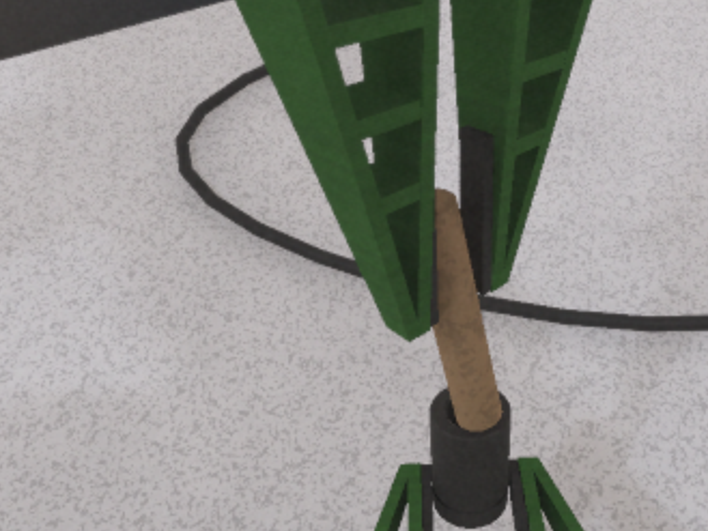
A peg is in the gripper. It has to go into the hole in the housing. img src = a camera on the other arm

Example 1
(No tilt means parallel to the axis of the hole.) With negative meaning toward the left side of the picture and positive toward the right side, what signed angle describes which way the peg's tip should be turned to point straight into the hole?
-10°
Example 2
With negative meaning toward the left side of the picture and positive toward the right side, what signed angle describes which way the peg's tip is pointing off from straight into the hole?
+10°
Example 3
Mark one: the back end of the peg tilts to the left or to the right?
left
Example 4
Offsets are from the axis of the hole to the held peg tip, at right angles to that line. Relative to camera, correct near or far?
Far
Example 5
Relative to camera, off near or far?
Near
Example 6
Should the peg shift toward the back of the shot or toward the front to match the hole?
Toward the back
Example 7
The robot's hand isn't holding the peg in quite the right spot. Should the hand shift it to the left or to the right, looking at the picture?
It should shift it to the left.
